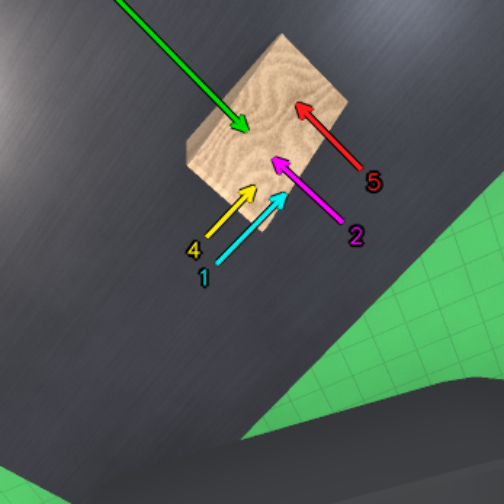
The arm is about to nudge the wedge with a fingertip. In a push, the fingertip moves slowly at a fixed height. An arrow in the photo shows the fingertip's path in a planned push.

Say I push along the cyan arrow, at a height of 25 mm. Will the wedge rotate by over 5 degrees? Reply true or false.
true
